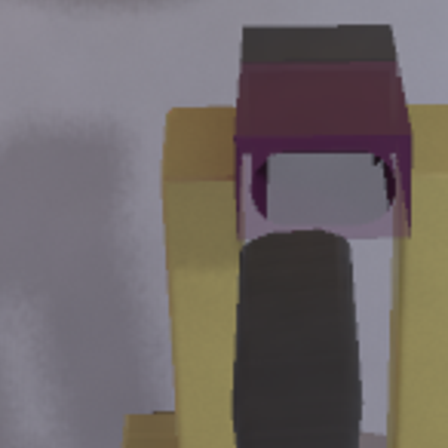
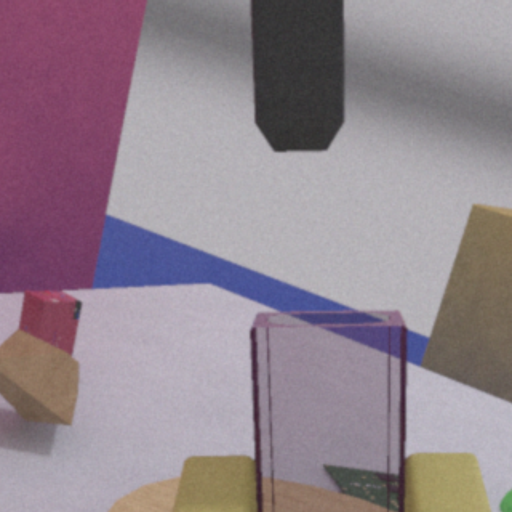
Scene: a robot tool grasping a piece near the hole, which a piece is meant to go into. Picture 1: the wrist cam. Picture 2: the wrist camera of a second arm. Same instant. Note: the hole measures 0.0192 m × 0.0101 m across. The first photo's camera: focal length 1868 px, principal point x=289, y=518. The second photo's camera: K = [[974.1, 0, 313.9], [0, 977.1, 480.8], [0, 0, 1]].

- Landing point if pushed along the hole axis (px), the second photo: x=303, y=316
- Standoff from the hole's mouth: 24.4 mm
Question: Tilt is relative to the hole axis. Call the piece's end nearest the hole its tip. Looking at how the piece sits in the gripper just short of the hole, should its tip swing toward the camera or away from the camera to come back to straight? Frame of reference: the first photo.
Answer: Its tip should swing 2° away from the camera.
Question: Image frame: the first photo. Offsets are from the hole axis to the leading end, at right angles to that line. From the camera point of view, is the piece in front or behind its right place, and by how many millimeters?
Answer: In front, 2.0 mm
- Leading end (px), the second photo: x=300, y=151
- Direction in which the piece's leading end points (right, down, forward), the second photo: [0.02, 0.93, 0.36]
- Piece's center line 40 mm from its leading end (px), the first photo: x=296, y=391
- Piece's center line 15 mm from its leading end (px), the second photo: x=298, y=39
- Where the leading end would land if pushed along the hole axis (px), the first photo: x=294, y=175
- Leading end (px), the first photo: x=295, y=240
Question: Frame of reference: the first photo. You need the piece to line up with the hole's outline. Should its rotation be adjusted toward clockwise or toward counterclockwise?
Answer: It should be adjusted toward clockwise.
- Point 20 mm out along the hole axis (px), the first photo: x=326, y=242
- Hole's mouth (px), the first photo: x=323, y=189
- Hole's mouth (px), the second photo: x=328, y=318
